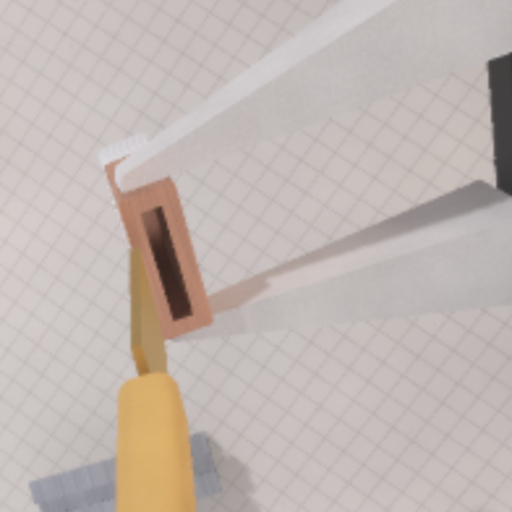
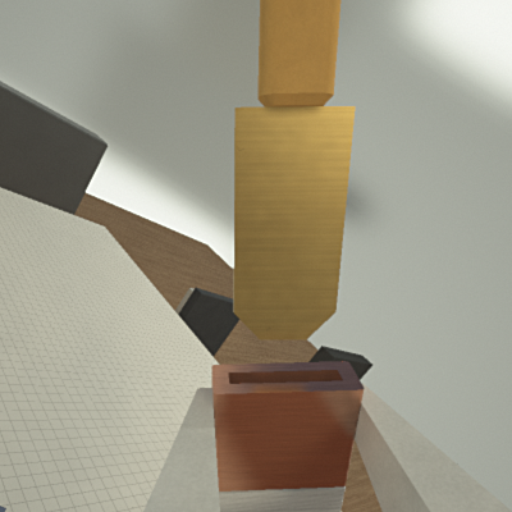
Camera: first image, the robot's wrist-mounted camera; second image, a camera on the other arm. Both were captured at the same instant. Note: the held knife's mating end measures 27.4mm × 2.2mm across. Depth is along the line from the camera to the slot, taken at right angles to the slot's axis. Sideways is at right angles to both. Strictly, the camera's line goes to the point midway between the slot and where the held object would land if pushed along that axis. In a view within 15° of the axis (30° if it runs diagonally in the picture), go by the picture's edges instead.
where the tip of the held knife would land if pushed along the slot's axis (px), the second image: x=281, y=364
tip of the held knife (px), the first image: x=148, y=286
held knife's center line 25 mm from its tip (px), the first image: x=149, y=332
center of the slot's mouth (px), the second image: x=284, y=376
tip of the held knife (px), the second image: x=283, y=339
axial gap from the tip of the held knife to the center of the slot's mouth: 8.2 mm
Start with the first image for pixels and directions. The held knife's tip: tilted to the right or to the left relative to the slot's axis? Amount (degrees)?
7.4° right
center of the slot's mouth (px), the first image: x=167, y=265
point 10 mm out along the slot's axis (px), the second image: x=287, y=344
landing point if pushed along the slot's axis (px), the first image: x=143, y=274
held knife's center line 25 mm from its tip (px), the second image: x=287, y=247
